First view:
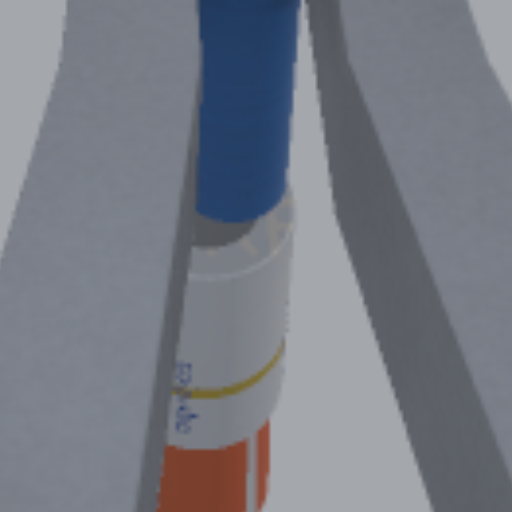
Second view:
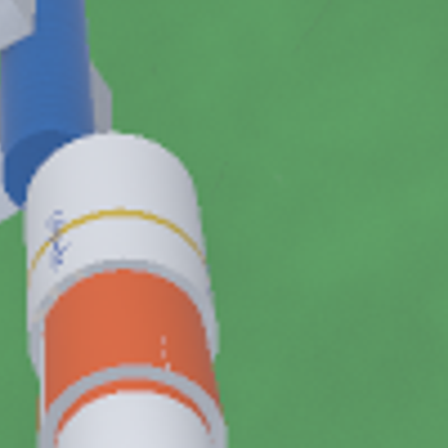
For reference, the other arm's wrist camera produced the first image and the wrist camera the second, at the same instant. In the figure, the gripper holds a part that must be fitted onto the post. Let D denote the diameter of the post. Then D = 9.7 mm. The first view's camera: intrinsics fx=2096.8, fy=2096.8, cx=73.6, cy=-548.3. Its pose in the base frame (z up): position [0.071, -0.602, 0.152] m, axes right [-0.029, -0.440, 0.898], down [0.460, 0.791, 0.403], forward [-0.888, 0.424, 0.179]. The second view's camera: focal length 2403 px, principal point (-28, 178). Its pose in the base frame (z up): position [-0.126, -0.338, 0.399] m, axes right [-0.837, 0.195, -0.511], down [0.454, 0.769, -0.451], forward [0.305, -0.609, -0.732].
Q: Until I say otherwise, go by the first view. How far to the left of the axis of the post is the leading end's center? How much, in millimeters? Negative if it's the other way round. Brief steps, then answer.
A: Leading end at (204, 201), post at (230, 176)
Gap along the axis ≈ 9.7 mm
Pushed straight on, it lands at (207, 125)
Its miss has a component of 24.8 px to the left
Scale that way ≈ 11.59 px/mm
Offset = 24.8 / 11.59 = 2.1 mm
Final answer: +2.1
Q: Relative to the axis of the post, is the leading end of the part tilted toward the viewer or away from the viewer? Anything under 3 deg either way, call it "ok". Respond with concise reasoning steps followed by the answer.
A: Leading end at (204, 201)
30 mm back along its center line: (194, 412)
If it were straight, that would be at (194, 412)
The difference has a component of 0.0 px toward the viewer
At about 9.21 px/mm, that's 0.0 / 9.21 = 0.0 mm
Its tail end leans asin(0.0 / 30) = 0° that way
Final answer: ok
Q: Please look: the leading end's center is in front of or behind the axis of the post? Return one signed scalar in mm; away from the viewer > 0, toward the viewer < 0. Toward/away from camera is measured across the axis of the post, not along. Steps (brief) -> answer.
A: The first view: leading end at (204, 201), post at (230, 176)
The second view: leading end at (110, 208), post at (50, 174)
Let g be the gap along the axis, d the offset away from the first view's camera, and s the offset to the right in the first view
s ≈ -2.1 mm
In the first view it looks 2.4 mm out along the axis: 0.65 g - 0.76 d - 0.01 s = 2.4
In the second view it looks 5.6 mm across the axis (right is positive): 0.83 d - 0.56 s = 5.6
Solving: g = 9.9 mm, d = 5.3 mm
Final answer: +5.3
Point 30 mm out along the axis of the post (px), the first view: (218, 399)
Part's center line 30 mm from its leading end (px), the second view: (126, 379)
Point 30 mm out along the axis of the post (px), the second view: (57, 333)
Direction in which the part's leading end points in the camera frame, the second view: [0.01, -0.47, 0.88]
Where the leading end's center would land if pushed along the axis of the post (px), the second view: (106, 160)
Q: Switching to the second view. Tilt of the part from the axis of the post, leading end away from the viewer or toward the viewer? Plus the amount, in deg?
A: 0 deg
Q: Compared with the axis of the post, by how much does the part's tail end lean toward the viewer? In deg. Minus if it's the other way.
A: 0
